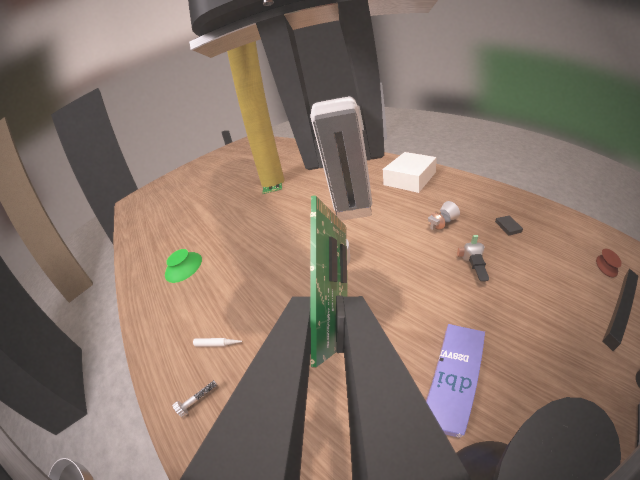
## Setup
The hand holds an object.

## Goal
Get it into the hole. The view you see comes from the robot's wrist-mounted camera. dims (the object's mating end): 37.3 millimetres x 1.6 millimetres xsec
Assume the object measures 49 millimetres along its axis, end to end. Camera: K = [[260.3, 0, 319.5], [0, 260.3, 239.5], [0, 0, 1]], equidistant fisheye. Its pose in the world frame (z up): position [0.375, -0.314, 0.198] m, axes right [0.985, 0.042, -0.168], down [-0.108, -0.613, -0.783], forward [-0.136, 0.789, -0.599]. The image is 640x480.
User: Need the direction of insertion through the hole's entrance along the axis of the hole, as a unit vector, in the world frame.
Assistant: [0.00, 0.99, 0.12]
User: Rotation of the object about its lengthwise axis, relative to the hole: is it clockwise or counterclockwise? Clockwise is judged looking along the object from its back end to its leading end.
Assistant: Counterclockwise
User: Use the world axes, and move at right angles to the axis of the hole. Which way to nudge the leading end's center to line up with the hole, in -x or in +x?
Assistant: +x
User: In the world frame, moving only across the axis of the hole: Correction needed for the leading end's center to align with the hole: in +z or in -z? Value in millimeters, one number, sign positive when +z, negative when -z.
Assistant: 0
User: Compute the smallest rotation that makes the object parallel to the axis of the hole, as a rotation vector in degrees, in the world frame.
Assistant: [-33, -1, 4]
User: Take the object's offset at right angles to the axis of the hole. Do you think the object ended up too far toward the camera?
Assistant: No
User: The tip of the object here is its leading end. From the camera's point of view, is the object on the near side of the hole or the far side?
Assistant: The far side.
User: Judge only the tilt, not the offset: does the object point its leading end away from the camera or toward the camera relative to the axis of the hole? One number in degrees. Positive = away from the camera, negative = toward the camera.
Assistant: -34
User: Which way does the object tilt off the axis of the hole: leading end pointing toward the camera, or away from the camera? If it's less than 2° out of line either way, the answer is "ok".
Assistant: Toward
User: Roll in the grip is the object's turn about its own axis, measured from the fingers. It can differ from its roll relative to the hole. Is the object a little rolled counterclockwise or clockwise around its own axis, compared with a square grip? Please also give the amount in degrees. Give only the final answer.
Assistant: Counterclockwise, 18°
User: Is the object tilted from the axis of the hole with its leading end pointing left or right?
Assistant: Right
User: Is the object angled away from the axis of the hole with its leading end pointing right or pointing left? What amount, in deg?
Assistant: Right, 2°
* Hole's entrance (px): (346, 173)
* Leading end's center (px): (331, 213)
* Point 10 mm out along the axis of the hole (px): (347, 185)
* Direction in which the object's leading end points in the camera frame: [0.00, -0.98, 0.20]
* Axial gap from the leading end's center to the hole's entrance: 27 mm
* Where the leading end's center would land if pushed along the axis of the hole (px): (330, 175)
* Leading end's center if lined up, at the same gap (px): (350, 210)
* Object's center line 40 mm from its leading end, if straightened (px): (333, 312)
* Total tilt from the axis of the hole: 34°
